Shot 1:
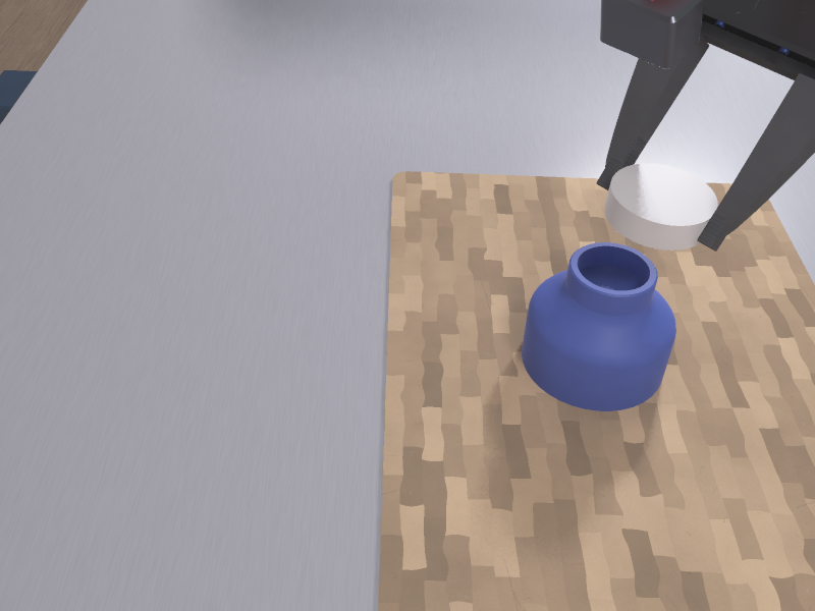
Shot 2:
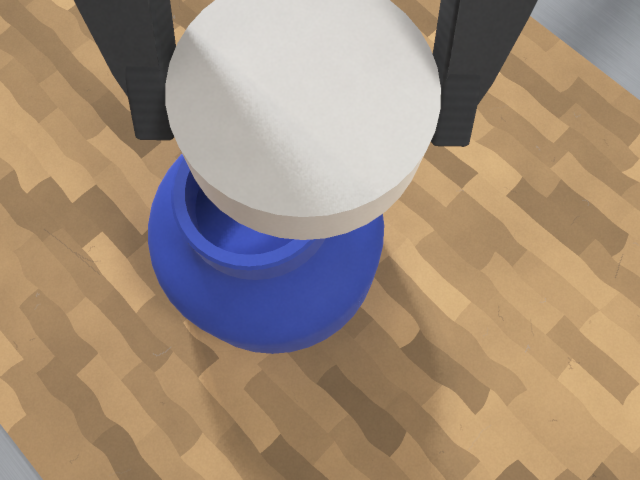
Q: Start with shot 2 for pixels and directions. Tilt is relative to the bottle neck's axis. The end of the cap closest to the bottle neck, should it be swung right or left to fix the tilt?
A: It should be swung right.
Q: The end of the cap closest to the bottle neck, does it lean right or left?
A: It leans left.
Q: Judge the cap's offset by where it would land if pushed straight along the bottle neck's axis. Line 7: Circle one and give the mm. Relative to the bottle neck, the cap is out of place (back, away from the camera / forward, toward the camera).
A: Forward, toward the camera, 5.7 mm
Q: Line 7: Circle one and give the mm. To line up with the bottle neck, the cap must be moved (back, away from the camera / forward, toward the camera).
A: Back, away from the camera, 5.7 mm
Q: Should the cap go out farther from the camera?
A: Yes
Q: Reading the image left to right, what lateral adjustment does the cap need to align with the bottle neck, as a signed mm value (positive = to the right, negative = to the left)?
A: -16.6 mm
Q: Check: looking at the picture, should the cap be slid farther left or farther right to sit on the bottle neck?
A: Farther left
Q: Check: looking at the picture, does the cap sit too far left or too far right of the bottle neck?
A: Too far right
